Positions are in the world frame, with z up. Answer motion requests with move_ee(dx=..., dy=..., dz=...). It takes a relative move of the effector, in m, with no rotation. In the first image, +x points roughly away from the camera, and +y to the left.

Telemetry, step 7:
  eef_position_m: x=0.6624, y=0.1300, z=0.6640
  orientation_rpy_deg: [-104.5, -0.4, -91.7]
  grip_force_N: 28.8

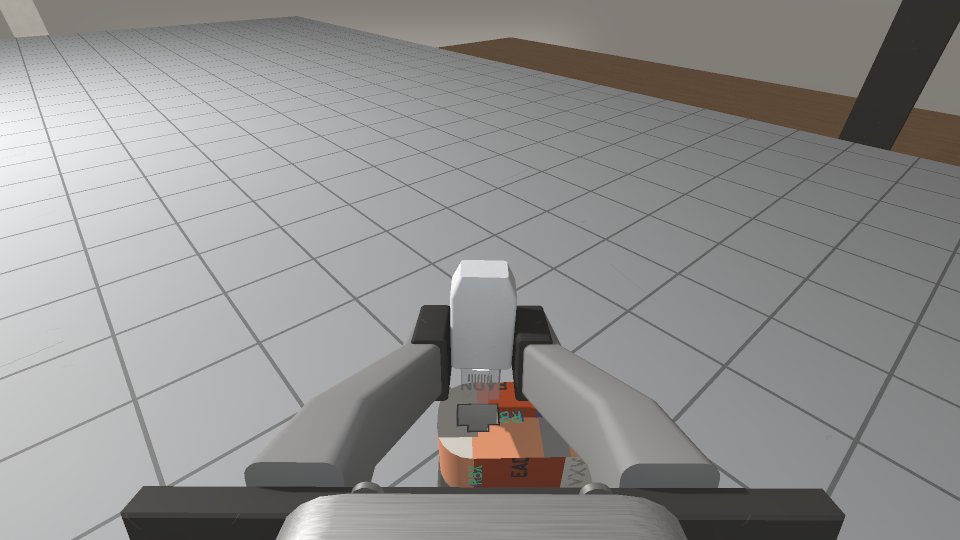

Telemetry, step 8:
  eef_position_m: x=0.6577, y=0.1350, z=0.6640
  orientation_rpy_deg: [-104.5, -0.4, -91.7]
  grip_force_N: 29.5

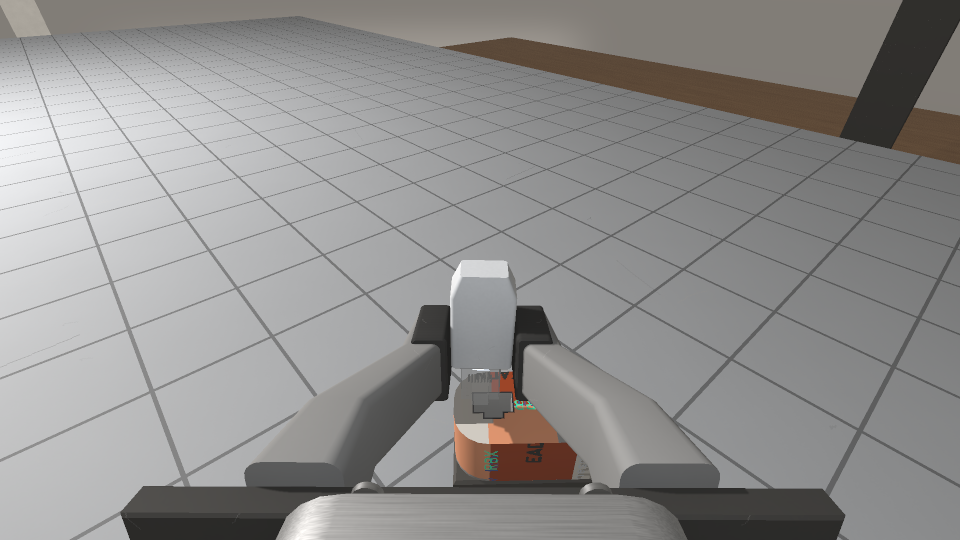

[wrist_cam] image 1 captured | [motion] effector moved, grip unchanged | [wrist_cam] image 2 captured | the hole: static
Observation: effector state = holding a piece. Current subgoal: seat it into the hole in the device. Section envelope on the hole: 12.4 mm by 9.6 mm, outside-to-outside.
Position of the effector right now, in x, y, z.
x=0.6577, y=0.1350, z=0.6640
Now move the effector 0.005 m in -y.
move_ee(dx=0.0000, dy=-0.0050, dz=0.0000)
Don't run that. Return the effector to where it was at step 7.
move_ee(dx=0.0047, dy=-0.0050, dz=0.0000)
